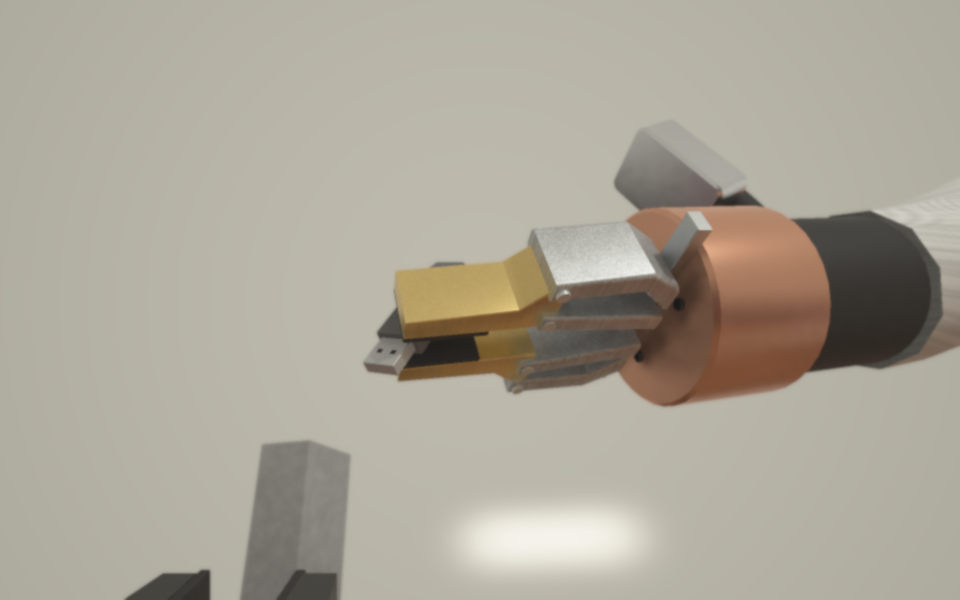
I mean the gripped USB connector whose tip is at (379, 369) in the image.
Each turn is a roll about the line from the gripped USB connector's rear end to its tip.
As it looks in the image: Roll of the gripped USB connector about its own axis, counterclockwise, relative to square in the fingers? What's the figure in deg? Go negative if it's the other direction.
29.8

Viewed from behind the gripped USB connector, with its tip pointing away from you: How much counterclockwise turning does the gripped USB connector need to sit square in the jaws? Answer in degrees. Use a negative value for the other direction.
29.8

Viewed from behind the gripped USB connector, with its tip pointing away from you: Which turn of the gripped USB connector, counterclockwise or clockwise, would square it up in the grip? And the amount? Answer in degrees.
29.8° counterclockwise
